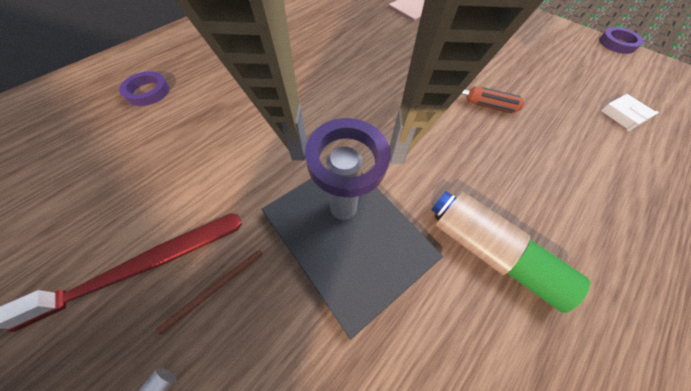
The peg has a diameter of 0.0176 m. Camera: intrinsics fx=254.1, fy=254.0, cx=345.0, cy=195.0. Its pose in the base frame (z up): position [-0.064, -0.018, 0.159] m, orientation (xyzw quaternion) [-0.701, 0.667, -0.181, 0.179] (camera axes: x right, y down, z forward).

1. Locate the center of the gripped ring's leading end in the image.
(347, 161)
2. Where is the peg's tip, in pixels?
(344, 157)
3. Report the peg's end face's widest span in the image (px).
28 px
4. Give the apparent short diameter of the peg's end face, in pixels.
23 px
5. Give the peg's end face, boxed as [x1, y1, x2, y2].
[330, 146, 358, 169]
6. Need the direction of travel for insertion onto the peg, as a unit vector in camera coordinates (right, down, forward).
[-0.01, 0.49, 0.87]
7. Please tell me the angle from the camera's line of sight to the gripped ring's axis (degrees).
33°
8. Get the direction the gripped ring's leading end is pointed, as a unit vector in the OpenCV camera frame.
[-0.05, 0.43, 0.90]
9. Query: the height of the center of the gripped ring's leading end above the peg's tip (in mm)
1.6 mm
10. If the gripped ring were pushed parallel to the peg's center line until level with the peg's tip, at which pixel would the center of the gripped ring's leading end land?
(347, 163)
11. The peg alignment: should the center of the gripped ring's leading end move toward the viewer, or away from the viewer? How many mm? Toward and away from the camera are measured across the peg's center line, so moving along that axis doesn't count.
Away, 3.5 mm
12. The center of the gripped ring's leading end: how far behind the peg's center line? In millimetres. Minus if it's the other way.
-3.5
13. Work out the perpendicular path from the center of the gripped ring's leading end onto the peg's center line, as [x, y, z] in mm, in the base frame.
[3.4, 1.4, 0.0]
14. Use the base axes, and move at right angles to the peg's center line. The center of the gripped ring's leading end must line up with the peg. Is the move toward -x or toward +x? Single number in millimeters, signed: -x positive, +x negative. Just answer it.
-3.4
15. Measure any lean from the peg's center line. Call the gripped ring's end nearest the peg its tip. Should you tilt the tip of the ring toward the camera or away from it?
toward
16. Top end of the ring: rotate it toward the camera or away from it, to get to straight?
Away
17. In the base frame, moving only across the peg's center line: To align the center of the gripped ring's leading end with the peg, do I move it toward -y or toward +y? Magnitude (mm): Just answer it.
+y, 1.4 mm
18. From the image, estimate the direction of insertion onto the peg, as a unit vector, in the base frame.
[0.00, 0.00, -1.00]
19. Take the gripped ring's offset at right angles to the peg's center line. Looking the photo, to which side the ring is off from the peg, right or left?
Right
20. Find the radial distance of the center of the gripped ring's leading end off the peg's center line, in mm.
3.7 mm
